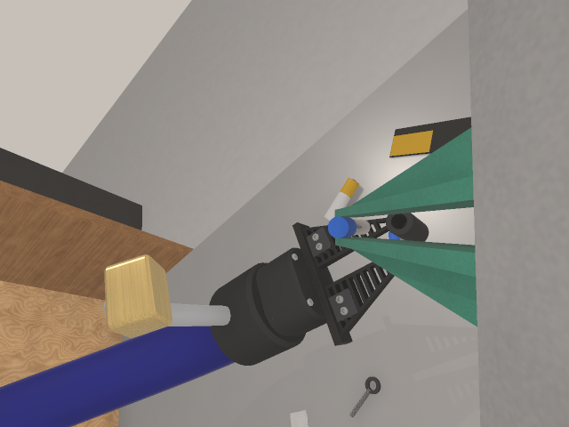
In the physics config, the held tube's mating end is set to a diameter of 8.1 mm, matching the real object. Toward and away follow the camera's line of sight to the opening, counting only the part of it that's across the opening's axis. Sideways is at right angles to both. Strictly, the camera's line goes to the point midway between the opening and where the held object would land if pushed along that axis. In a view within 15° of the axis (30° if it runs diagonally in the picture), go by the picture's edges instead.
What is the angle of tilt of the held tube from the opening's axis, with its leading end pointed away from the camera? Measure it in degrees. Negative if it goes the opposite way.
15

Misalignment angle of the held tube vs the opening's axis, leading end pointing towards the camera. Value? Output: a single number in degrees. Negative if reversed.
-15

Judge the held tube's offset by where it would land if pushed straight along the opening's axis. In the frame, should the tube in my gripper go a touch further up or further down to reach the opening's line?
up

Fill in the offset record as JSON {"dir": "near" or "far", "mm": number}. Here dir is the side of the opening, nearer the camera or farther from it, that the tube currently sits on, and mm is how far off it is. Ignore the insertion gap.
{"dir": "far", "mm": 9.5}

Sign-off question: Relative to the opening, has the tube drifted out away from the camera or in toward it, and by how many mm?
Out away from the camera, 9.5 mm

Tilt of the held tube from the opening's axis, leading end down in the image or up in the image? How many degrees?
6 degrees up

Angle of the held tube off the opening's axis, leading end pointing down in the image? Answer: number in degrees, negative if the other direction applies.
-6
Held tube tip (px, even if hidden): (363, 227)
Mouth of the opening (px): (398, 221)
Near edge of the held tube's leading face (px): (369, 230)
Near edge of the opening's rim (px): (405, 225)
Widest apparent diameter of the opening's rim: 16 px
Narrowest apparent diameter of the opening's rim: 15 px
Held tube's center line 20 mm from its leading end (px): (353, 227)
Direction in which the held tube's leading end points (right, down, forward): [0.46, 0.03, 0.89]
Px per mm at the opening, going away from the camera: 1.7
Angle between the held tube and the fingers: 35 degrees
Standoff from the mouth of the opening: 15.4 mm
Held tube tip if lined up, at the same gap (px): (389, 215)
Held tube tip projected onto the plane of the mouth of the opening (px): (374, 232)
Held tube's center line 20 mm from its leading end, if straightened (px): (347, 219)
